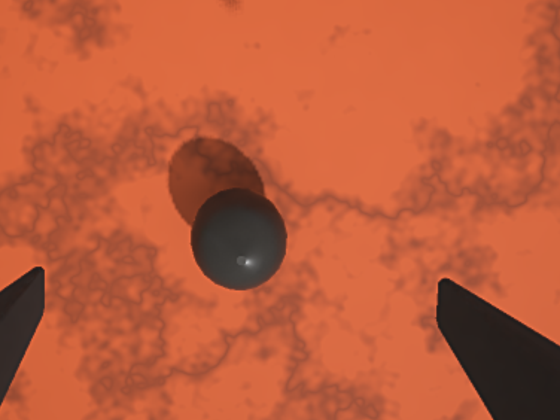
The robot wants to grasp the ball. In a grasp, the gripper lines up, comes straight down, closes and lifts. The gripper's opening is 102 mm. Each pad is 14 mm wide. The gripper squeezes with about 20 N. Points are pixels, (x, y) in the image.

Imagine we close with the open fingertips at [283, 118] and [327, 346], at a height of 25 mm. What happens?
The fingers miss it, and close on air.
